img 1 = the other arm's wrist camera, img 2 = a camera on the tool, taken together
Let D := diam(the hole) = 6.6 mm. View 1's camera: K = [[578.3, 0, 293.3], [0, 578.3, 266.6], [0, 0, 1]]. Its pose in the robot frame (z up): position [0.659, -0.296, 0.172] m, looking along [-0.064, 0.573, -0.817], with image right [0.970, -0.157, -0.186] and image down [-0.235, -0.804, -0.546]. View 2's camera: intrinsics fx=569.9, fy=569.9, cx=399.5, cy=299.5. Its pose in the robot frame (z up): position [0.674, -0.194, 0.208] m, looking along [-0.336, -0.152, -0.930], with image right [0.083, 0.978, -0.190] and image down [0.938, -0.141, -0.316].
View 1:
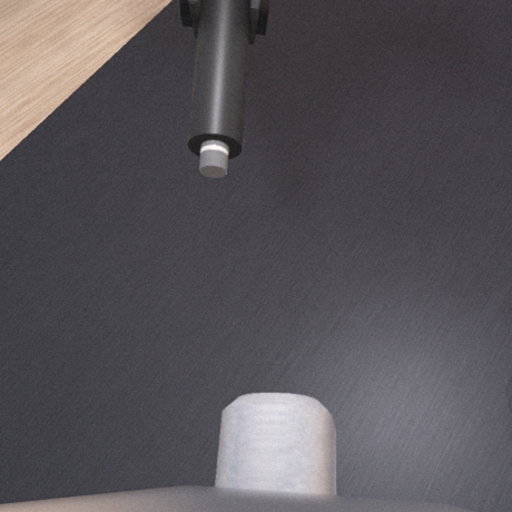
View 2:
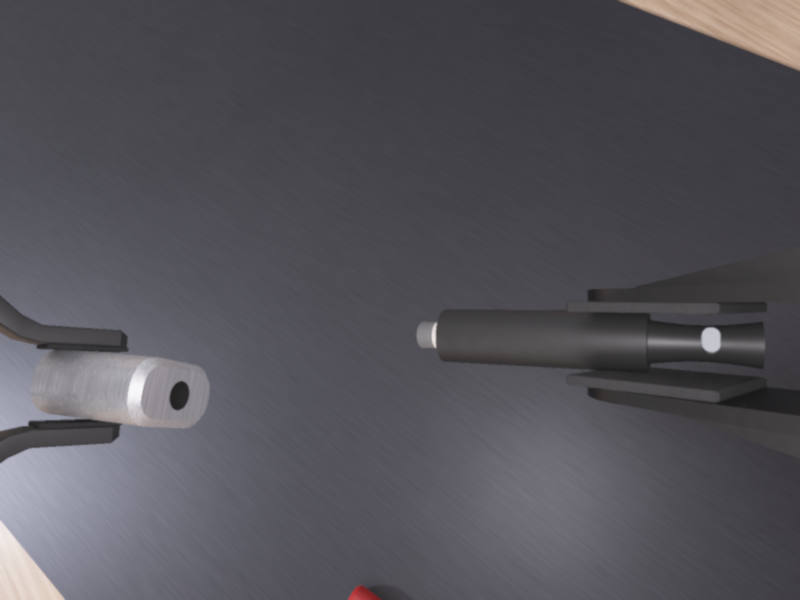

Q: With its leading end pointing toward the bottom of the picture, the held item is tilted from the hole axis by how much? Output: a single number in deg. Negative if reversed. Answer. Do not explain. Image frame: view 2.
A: 1
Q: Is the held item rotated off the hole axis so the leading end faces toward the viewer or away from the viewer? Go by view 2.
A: Away
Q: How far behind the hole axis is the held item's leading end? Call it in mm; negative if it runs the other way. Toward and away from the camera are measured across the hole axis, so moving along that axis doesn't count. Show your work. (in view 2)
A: View 2: leading end at (422, 334), hole at (179, 395)
View 1: leading end at (213, 171), hole at (285, 414)
Let g be the gap along the axis, d the offset away from view 2's camera, and s the offset downward in view 2
s ≈ -17.9 mm
In view 2 it looks 47.2 mm out along the axis: 0.78 g + 0.62 d + 0.05 s = 47.2
In view 1 it looks 47.9 mm out along the axis: 0.98 g - 0.22 d + 0.01 s = 47.9
Solving: g = 51.8 mm, d = 12.4 mm
=> 12.4
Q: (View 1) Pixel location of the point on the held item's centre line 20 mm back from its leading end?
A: (219, 89)
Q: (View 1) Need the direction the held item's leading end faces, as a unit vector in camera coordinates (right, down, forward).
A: [-0.03, 0.95, -0.31]
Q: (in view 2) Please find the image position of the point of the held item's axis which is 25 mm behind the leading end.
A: (535, 338)
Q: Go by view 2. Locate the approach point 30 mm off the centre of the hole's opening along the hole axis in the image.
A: (298, 408)
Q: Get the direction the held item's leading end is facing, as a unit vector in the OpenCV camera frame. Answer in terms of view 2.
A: [-0.89, 0.00, 0.47]
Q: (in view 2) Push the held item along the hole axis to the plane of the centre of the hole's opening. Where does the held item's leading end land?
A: (222, 322)
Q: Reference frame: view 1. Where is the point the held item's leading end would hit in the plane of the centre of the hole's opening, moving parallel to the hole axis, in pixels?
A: (180, 427)
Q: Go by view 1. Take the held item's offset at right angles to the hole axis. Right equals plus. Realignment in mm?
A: 16.1 mm
